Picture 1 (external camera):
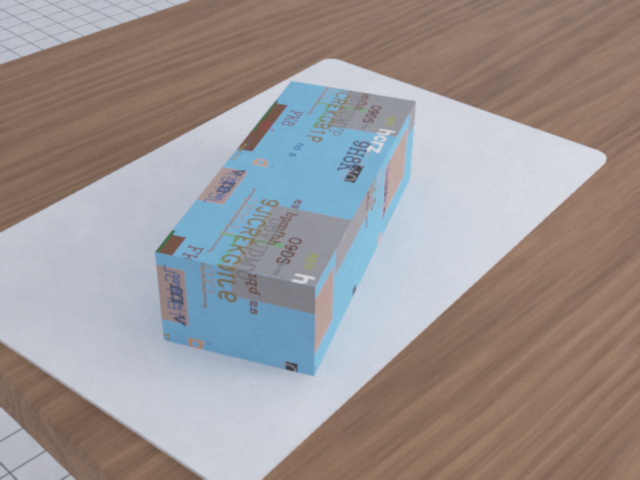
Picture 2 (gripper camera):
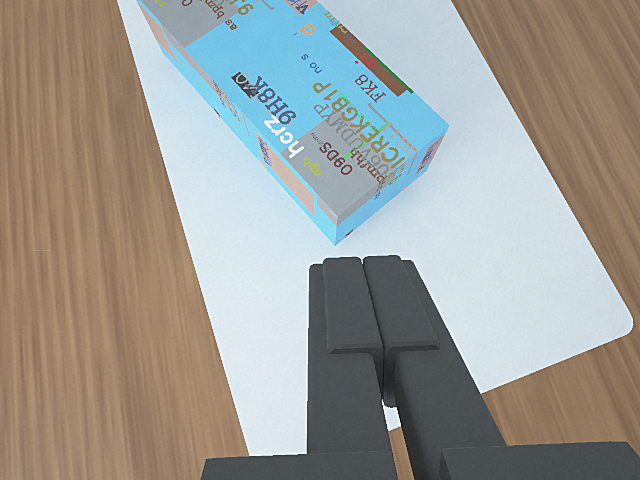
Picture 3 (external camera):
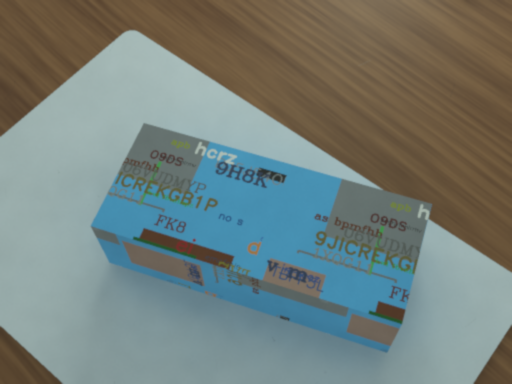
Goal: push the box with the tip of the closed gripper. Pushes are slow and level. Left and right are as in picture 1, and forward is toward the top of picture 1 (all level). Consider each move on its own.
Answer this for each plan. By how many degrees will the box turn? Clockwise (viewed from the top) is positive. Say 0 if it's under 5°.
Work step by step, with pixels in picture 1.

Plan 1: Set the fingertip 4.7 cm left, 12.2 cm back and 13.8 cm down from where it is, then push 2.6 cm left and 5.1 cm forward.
Center of mass: (301, 210)
Path: (416, 251) to (364, 199)
Looking along the push, its line passes 4.8 cm right of the center of mass.
Pushing on the right turns it counterclockwise.
Answer: -16

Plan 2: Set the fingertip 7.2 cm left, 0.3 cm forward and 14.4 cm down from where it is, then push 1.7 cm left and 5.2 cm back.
Center of mass: (301, 210)
Path: (360, 144) to (334, 187)
Looking along the push, its line passes 0.1 cm left of the center of mass.
That leaves almost no lever to turn it.
Answer: 0
